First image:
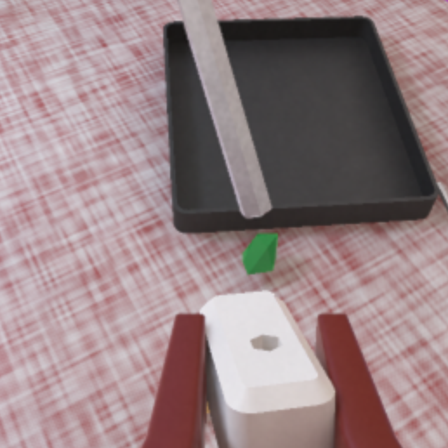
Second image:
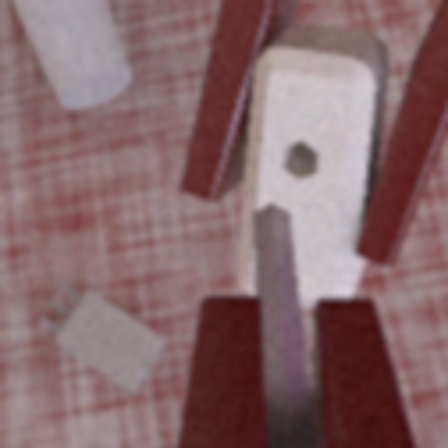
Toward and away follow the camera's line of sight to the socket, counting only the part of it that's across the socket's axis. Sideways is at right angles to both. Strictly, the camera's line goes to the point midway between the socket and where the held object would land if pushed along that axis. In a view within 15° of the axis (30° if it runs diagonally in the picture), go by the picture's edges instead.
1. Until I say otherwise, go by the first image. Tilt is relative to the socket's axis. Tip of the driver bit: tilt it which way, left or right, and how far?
15° to the left
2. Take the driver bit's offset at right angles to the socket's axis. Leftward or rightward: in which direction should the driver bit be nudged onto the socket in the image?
Rightward
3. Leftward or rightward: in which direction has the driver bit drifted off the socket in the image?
Leftward
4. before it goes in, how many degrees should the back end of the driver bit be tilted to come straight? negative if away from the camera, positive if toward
-3°
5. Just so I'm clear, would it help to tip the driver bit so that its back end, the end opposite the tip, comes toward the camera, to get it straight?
No
